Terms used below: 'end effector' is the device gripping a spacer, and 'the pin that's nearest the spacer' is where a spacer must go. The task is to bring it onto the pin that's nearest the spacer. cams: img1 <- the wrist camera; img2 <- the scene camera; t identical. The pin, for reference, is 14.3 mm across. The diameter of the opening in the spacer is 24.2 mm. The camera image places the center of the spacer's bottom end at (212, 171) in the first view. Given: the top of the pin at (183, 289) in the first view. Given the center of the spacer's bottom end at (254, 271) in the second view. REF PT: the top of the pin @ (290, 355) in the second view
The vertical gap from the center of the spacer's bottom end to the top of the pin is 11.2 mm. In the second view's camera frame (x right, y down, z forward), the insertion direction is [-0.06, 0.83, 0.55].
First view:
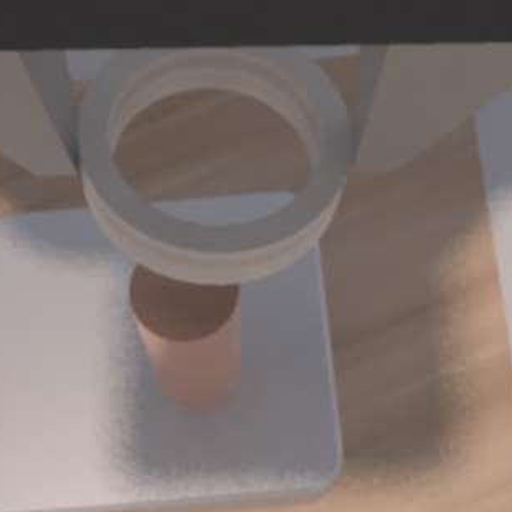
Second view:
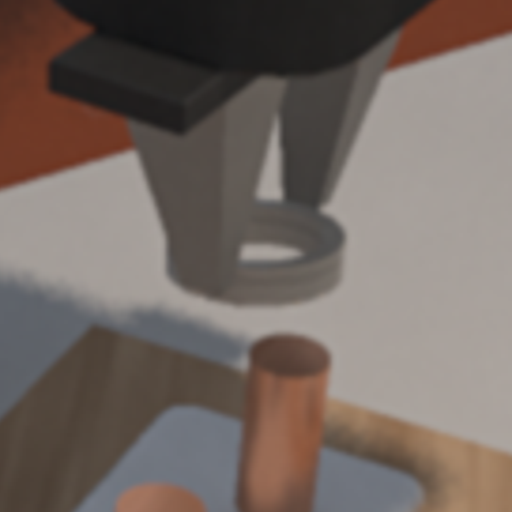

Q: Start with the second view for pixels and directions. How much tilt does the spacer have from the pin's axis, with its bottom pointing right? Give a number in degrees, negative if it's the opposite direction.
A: +3
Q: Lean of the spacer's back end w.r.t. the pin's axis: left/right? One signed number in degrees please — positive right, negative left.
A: -3
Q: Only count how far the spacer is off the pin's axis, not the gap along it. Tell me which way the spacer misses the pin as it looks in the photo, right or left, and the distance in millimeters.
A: Left, 7.7 millimeters
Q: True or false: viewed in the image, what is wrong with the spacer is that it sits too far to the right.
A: False
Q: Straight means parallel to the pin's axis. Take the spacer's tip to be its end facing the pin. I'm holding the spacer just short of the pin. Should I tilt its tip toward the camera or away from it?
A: Away from the camera.
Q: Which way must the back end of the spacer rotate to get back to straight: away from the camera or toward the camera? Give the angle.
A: Toward the camera, 7°
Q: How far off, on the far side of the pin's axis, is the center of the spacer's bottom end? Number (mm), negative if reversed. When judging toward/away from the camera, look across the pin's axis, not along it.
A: +8.1
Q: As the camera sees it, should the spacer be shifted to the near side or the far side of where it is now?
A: the near side
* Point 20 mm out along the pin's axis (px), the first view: (171, 217)
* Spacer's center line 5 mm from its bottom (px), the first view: (214, 144)
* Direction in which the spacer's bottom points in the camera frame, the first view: [-0.06, 0.32, 0.94]
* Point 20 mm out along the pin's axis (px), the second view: (301, 255)
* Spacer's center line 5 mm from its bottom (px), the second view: (255, 244)
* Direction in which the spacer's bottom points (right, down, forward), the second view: [-0.02, 0.90, 0.44]
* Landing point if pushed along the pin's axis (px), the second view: (248, 326)
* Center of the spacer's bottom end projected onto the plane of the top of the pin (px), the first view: (215, 215)
